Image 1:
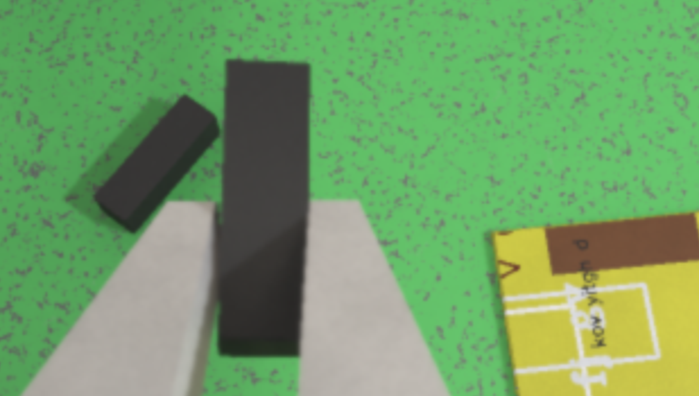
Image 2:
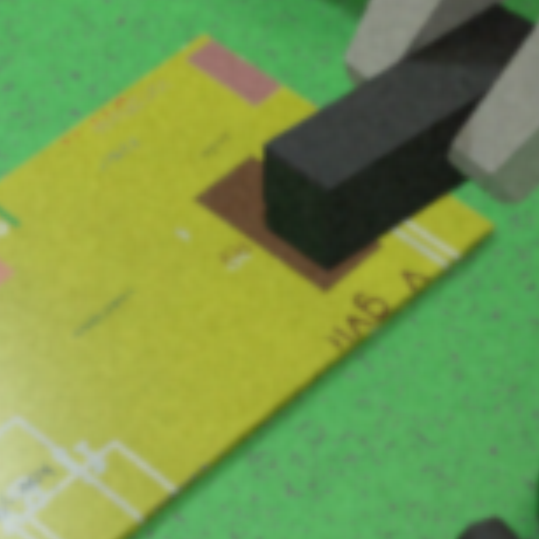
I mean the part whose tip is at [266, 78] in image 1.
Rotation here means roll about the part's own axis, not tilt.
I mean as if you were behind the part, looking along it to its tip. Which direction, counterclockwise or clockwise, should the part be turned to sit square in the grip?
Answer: Counterclockwise
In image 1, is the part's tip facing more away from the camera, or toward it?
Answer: Away
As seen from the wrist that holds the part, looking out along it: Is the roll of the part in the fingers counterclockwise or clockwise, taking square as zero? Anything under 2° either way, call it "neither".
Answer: Clockwise
